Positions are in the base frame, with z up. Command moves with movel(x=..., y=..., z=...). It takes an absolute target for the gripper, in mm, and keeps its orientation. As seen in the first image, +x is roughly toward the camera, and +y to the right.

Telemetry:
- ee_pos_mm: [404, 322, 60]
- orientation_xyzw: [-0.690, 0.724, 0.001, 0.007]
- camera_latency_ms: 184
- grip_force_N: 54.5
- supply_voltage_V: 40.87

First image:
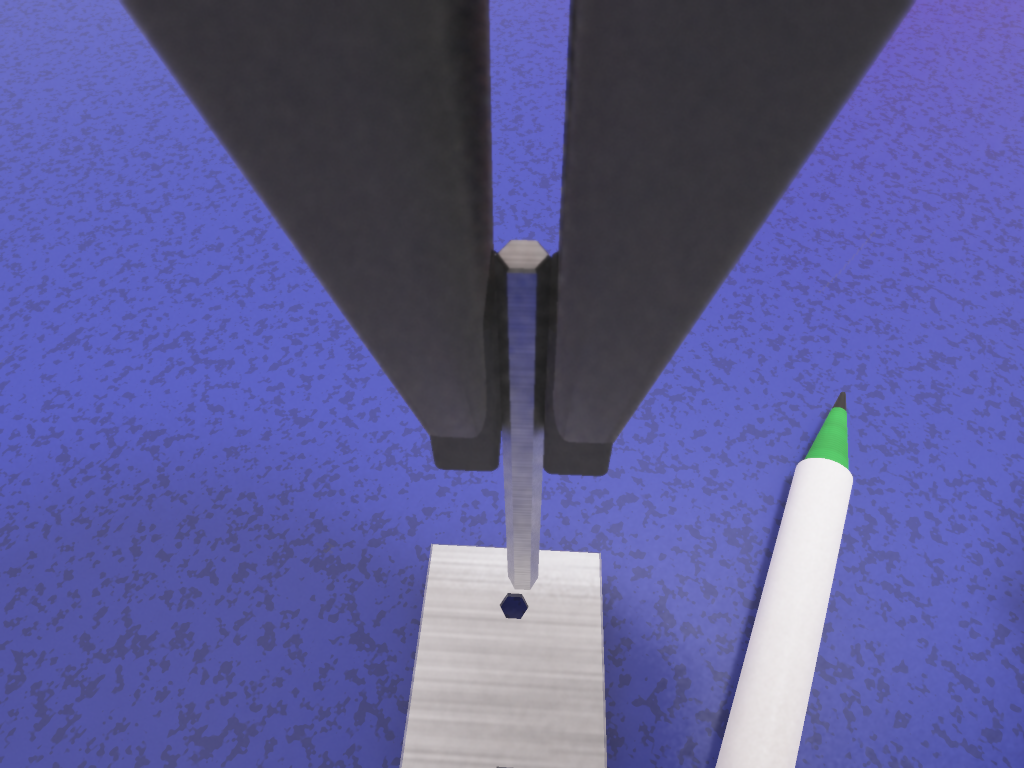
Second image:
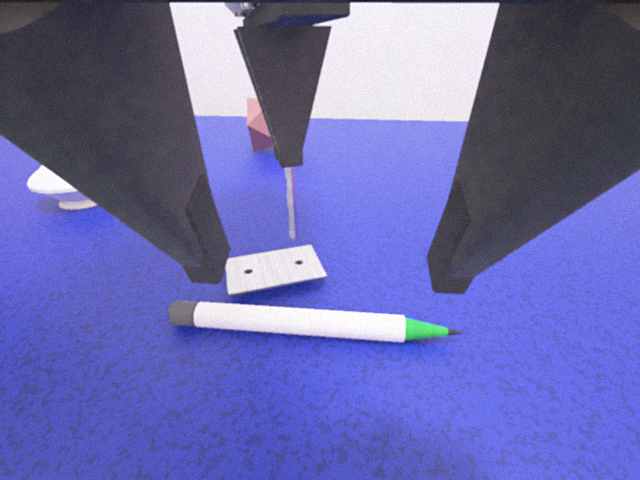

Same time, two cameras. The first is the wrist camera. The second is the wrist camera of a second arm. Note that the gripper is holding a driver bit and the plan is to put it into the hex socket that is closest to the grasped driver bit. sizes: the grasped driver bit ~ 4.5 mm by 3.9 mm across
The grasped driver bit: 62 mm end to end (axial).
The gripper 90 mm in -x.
movel(x=314, y=322, z=60)

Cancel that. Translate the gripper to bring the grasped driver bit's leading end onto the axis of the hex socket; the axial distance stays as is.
movel(x=402, y=321, z=60)
